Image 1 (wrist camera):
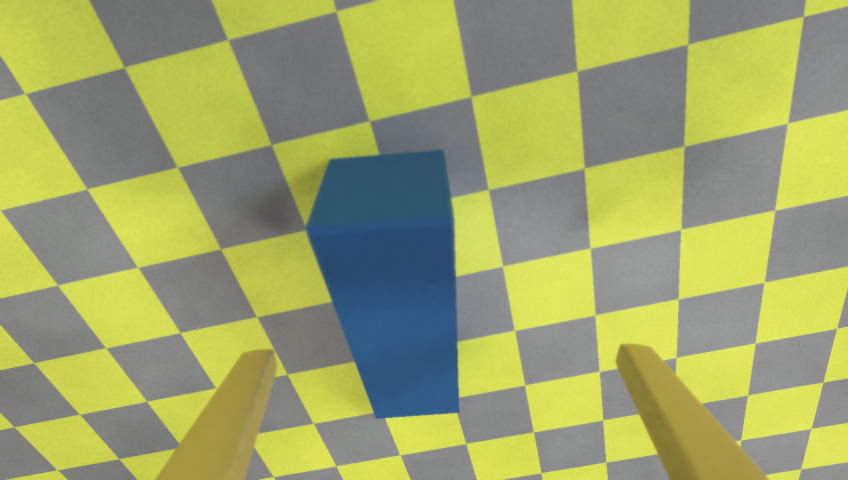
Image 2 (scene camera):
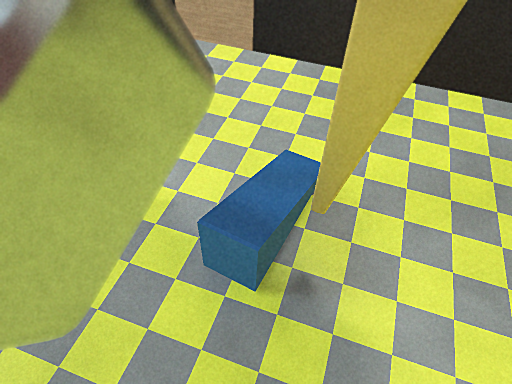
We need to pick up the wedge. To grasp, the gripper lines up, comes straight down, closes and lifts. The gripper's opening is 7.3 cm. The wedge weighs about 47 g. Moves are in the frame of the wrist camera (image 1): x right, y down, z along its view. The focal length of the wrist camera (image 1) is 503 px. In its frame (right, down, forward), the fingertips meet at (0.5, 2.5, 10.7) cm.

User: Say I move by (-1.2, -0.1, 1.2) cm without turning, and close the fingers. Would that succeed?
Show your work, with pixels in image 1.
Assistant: Open fingertips: (238, 341) and (546, 336)
Their height above the table: 2.9 cm
Way in: clear.
Between the pads: nothing. They close 0.4 cm short of it.
Answer: No.
